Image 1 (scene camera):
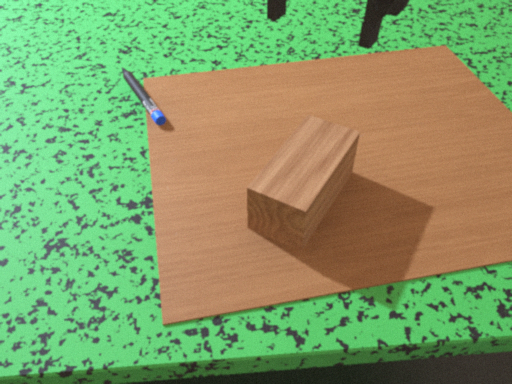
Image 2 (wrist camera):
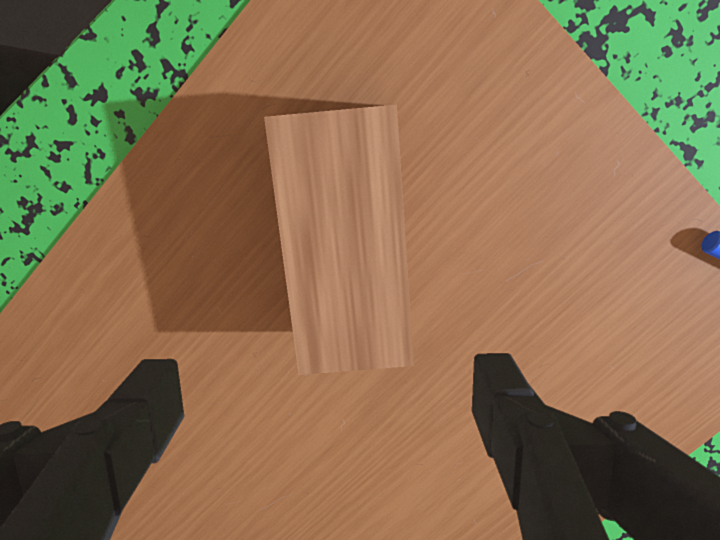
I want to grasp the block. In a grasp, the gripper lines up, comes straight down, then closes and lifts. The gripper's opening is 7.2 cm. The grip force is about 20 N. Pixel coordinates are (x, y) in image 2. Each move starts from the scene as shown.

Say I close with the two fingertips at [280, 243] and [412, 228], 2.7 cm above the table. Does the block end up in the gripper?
Yes.

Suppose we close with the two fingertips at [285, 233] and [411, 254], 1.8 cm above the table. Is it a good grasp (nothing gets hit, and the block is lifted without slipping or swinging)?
Yes.

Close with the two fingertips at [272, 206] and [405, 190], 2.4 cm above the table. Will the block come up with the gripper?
Yes.

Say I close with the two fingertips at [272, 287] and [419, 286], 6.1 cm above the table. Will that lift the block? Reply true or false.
false

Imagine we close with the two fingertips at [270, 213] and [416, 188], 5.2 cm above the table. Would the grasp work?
Yes.

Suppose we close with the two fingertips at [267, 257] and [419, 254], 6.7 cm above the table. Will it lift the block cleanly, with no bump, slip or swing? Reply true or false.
false

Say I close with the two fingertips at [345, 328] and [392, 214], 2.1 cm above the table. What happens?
A finger hits the block on the way in.

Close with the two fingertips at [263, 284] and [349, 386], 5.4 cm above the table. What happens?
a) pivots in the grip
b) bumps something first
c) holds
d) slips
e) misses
d

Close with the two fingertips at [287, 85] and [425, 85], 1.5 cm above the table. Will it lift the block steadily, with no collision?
No

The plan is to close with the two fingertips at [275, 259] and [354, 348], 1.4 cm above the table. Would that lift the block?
No.

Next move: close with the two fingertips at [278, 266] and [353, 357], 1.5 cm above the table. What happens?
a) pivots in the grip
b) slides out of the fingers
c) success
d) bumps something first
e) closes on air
b
